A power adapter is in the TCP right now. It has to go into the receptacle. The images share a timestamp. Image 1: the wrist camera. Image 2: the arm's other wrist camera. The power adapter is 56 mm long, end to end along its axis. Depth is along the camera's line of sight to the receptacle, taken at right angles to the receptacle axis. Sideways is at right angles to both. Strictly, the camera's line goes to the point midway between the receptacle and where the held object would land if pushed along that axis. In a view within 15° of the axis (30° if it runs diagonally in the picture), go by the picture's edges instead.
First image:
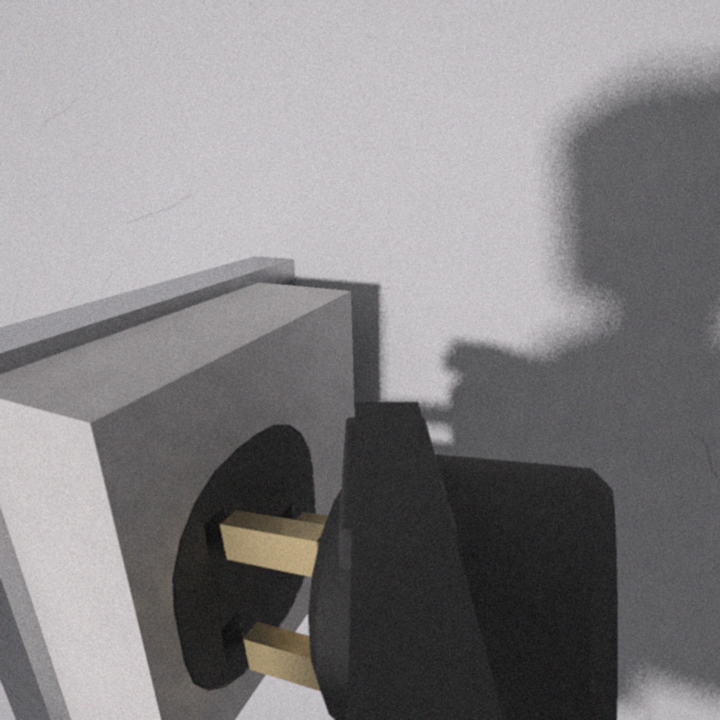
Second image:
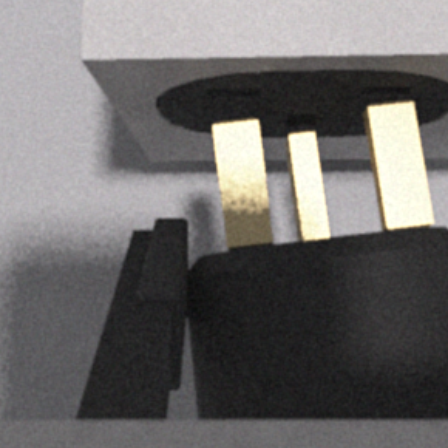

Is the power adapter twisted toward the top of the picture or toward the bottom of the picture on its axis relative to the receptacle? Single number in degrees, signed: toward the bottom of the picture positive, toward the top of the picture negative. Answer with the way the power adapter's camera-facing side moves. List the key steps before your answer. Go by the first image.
Across its tip, its midline runs from [259, 486] to [283, 619]
Matched to the receptacle, that would run from [256, 488] to [285, 616]
So it's rolled about 3° toward the top of the picture
Final answer: -3

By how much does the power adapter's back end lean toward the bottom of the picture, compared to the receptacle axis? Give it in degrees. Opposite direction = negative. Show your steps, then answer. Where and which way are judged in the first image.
Tip at [271, 555]
50 mm back along its center line: [567, 614]
If it were straight, that would be at [563, 657]
The difference has a component of 42.1 px toward the top of the picture
At about 7.62 px/mm, that's 42.1 / 7.62 = 5.5 mm
Its back end leans asin(5.5 / 50) = 6° that way, so its tip points toward the bottom of the picture
Final answer: -6
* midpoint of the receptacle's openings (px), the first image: [259, 550]
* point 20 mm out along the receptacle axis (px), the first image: [356, 584]
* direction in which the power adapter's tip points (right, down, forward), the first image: [-0.91, -0.01, 0.41]
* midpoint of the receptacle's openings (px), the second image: [305, 109]
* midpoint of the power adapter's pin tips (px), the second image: [303, 126]
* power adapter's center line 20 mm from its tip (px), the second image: [322, 256]
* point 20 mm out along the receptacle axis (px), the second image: [308, 239]
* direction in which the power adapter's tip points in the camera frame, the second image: [-0.12, -0.97, 0.20]
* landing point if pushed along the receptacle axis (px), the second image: [303, 109]
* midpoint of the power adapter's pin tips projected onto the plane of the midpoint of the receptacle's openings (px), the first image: [259, 551]

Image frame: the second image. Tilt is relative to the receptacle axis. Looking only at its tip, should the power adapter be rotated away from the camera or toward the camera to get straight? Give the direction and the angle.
Away from the camera, 3°
